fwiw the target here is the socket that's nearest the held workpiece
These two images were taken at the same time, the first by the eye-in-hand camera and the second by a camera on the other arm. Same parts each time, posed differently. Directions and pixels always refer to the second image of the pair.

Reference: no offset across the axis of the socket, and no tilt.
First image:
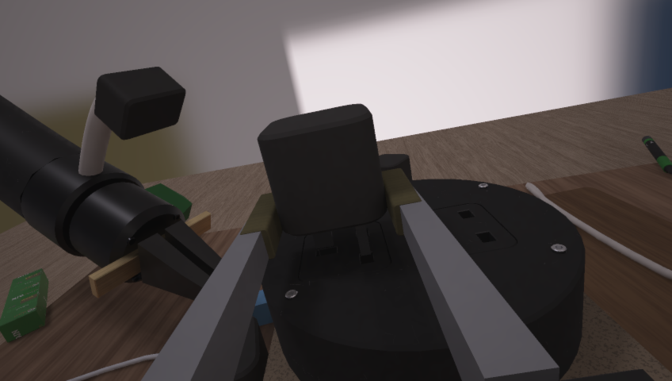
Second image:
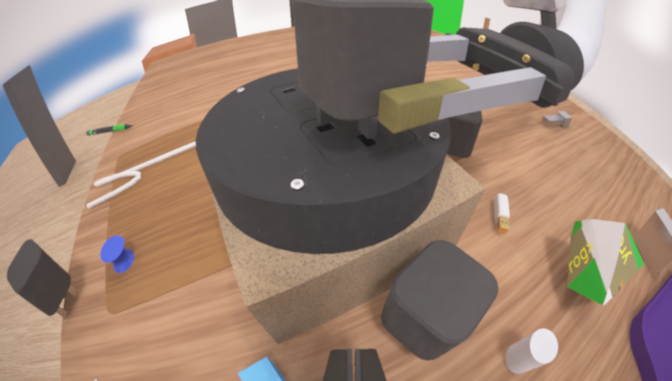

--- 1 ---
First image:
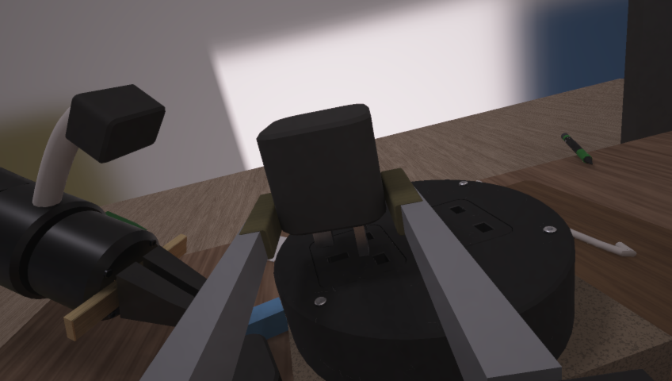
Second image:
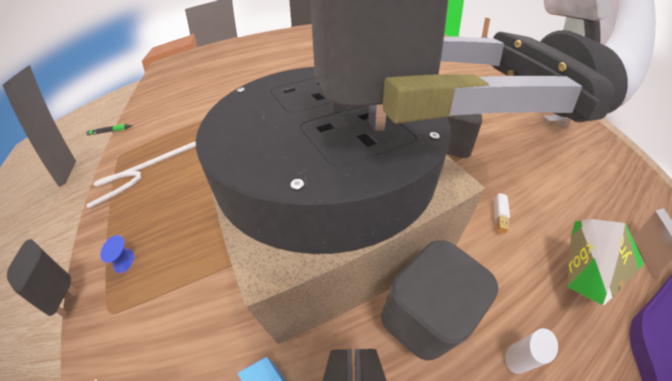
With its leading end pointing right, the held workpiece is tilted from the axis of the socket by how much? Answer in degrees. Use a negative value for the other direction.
+1

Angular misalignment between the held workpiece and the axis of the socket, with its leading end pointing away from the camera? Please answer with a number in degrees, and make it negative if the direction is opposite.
-1

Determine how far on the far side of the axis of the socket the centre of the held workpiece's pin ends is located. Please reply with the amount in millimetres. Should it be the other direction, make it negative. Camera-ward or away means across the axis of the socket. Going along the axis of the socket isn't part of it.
-1.8

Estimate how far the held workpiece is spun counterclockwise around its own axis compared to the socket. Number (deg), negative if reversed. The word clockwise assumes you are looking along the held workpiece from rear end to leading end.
-14
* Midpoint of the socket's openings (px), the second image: (357, 130)
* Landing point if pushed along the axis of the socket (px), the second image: (369, 133)
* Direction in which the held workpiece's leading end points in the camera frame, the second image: [0.02, 0.71, 0.70]

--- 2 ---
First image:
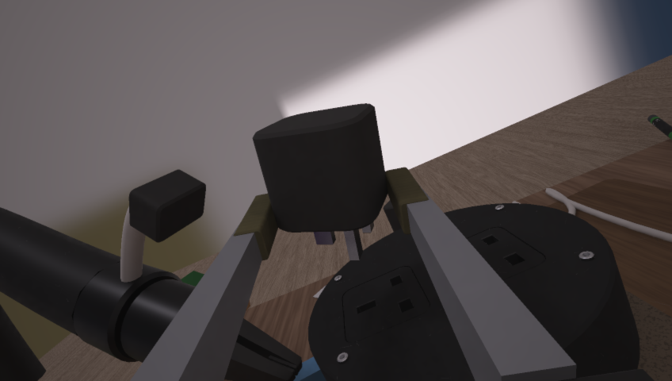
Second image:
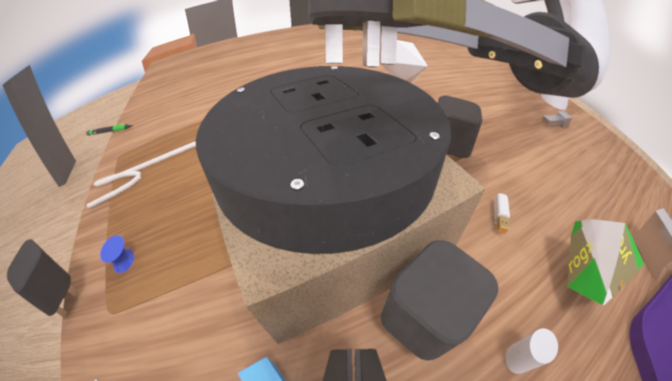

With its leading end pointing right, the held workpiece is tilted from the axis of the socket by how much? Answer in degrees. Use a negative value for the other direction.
+1

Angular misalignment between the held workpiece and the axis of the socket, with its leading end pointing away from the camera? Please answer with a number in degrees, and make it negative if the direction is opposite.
-15

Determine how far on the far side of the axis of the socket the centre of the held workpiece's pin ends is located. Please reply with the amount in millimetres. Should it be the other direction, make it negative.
-4.0

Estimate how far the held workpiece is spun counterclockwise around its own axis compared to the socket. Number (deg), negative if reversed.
-22
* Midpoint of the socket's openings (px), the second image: (357, 130)
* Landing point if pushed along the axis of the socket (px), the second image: (362, 135)
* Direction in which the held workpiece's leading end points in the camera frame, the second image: [0.00, 0.87, 0.50]

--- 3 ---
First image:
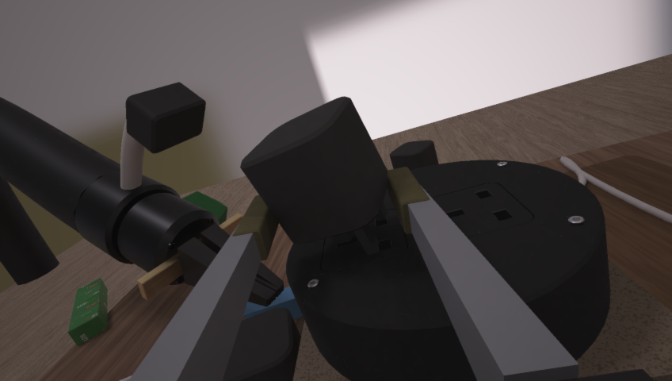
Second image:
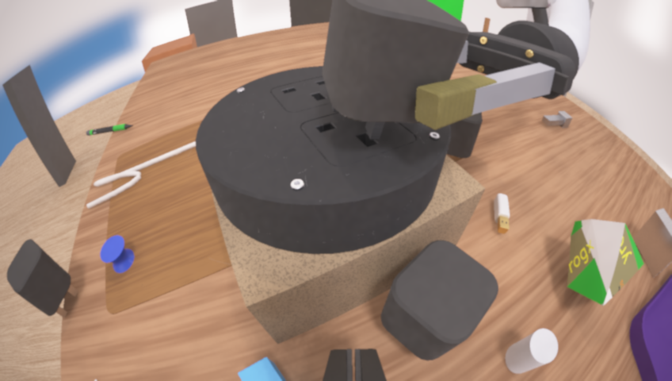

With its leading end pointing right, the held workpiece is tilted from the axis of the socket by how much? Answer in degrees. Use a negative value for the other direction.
-10

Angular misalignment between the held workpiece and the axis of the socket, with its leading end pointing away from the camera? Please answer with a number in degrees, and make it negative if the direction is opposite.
+6

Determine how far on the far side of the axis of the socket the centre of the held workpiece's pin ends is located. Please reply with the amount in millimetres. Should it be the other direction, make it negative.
+2.2

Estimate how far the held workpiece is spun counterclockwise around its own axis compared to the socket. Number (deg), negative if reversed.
-17
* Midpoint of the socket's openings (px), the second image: (357, 130)
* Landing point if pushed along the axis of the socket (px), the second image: (366, 128)
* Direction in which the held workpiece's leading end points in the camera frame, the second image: [-0.15, 0.61, 0.78]

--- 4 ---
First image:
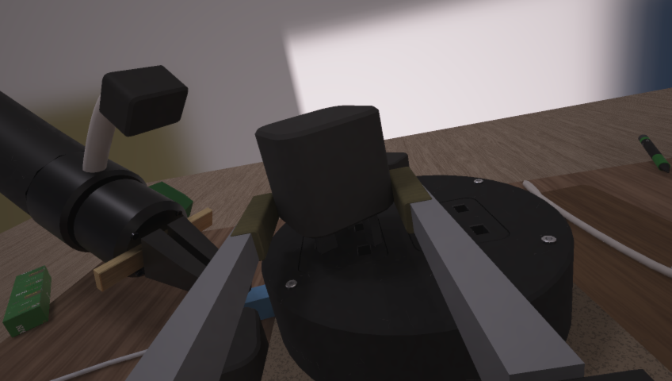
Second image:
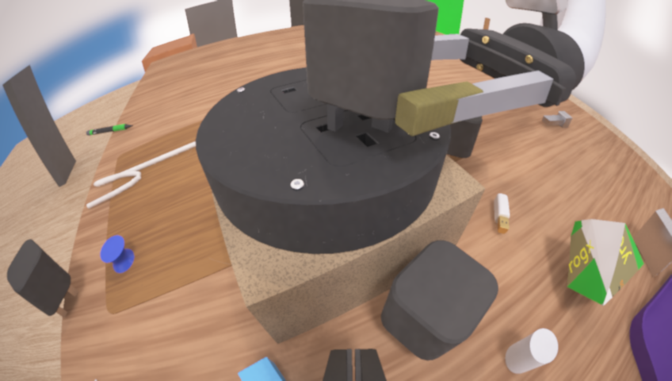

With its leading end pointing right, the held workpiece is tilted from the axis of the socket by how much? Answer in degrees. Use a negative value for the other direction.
-1

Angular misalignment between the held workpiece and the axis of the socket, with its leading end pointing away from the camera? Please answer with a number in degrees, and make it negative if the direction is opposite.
+1

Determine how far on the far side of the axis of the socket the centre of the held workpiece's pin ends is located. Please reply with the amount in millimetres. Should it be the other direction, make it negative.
+3.5

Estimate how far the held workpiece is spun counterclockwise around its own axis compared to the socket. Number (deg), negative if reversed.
+28
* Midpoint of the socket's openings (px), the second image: (357, 130)
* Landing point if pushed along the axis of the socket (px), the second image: (366, 127)
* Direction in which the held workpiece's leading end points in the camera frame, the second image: [0.00, 0.69, 0.72]
